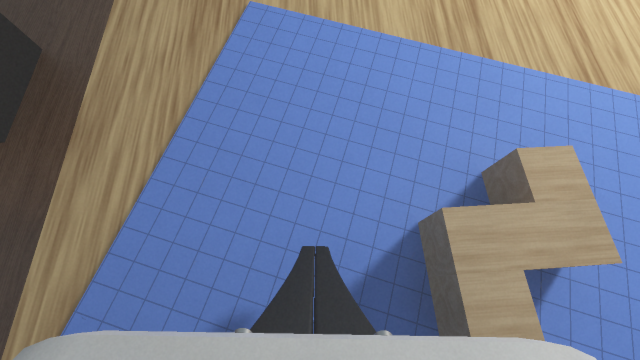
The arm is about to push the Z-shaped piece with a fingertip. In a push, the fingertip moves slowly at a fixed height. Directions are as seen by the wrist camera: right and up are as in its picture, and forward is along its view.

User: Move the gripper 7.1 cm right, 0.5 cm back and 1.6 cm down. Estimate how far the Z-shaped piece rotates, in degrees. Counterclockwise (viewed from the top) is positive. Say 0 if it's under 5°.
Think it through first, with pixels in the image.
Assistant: The push goes from (315, 250) to (472, 287).
In the image, it goes mostly right.
The center of mass is at (506, 240). Projected to the push's height, it's at (515, 238).
The push's line passes below the center of mass.
Pushing right, below the center of mass, turns it counterclockwise.
Answer: 15

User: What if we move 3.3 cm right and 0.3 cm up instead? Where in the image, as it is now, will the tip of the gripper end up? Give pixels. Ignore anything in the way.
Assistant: (386, 242)

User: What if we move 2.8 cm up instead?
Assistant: (315, 189)

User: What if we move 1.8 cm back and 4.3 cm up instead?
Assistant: (314, 154)

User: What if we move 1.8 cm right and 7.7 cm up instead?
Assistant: (354, 84)
